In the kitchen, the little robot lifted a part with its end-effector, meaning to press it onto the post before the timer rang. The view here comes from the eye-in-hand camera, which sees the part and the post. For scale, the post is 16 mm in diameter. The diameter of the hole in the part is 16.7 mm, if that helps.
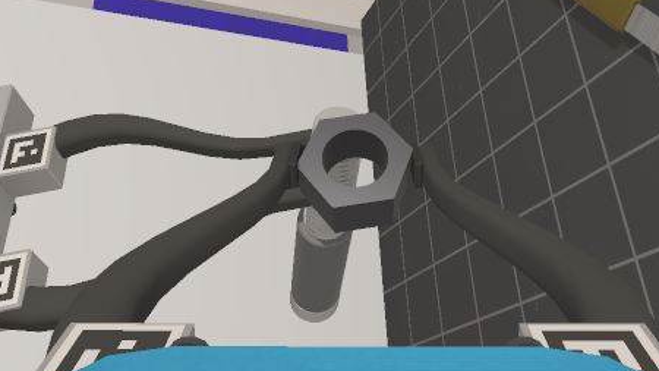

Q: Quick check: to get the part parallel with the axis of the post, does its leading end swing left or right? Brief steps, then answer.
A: Leading end at (356, 184)
10 mm back along its center line: (355, 164)
If it were straight, that would be at (360, 162)
The difference has a component of 4.6 px left
At about 3.93 px/mm, that's 4.6 / 3.93 = 1.2 mm
Its back end leans asin(1.2 / 10) = 7° that way, so its leading end points right
Answer: Left

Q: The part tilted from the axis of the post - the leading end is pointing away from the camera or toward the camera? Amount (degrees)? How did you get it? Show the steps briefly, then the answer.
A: If it were straight, the part would be seen about 35° from end-on
It's seen about 30° from end-on
Its back end leans 35 - 30 = 5° toward the camera, so its leading end points away from the camera
Answer: Away, 5 degrees

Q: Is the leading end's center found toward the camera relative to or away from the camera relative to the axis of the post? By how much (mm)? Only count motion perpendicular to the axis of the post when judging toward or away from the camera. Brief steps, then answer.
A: Leading end at (356, 184), post at (339, 125)
Gap along the axis ≈ 2.2 mm
Pushed straight on, it lands at (355, 189)
Its miss has a component of 59.8 px toward the camera
Scale that way ≈ 2.91 px/mm
Offset = 59.8 / 2.91 = 20.5 mm
Answer: Toward, 20.5 mm
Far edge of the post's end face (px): (343, 107)
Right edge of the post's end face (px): (364, 130)
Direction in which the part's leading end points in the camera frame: [0.03, 0.65, 0.76]
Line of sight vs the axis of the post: 39 degrees
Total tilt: 9 degrees
